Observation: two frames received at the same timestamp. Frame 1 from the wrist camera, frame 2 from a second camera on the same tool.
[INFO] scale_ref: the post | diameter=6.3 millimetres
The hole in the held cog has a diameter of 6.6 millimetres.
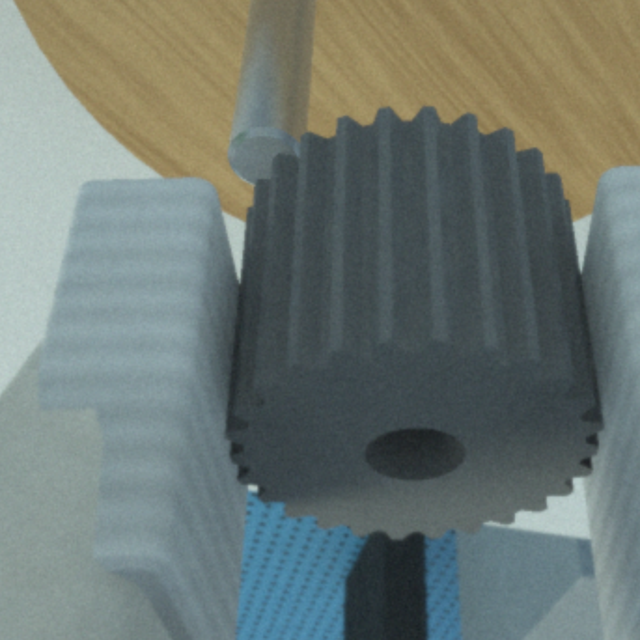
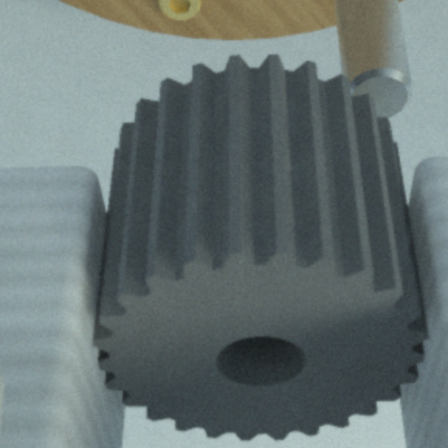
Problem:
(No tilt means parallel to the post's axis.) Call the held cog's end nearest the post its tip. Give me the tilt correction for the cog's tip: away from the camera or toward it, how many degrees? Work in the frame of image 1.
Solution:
Away from the camera, 4°
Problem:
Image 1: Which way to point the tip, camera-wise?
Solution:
Away from the camera.
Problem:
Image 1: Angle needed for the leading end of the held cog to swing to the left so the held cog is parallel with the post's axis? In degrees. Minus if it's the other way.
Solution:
0
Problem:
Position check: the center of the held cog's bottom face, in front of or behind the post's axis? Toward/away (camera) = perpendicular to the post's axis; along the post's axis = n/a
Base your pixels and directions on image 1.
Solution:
In front
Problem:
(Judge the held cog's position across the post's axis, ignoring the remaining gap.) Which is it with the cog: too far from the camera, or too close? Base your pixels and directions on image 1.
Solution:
Too close to the camera, 1.2 mm.
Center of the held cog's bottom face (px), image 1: (409, 234)
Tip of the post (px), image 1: (266, 162)
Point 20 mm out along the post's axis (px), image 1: (246, 348)
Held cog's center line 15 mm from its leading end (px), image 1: (413, 397)
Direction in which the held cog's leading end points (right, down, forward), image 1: [-0.02, -0.82, 0.57]
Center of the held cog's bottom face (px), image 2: (256, 174)
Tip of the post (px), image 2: (378, 99)
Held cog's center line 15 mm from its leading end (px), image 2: (259, 312)
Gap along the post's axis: 8.9 mm
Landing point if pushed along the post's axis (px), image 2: (254, 101)
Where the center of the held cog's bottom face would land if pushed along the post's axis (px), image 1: (407, 159)
